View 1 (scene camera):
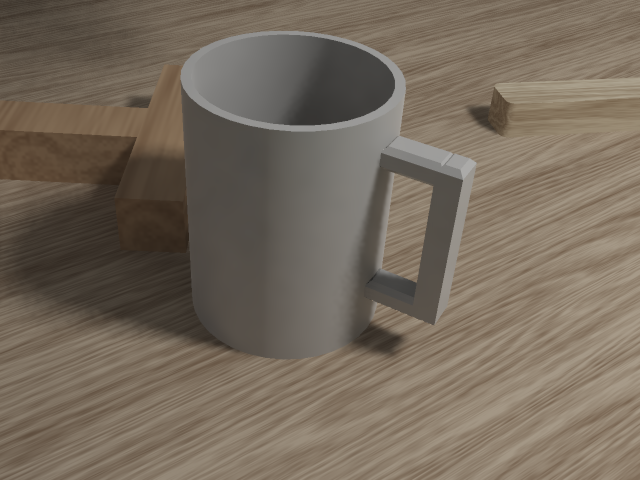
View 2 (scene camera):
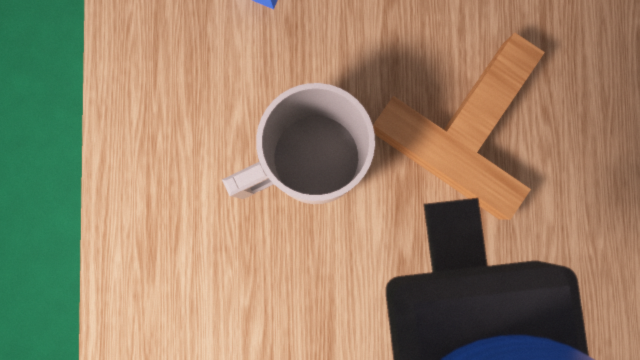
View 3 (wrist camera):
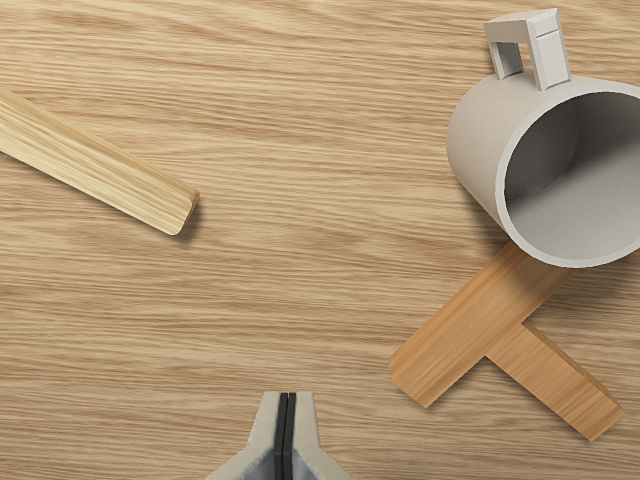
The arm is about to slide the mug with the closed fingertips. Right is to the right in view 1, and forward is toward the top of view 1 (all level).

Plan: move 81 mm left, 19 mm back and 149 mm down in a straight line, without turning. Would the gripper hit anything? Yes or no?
No
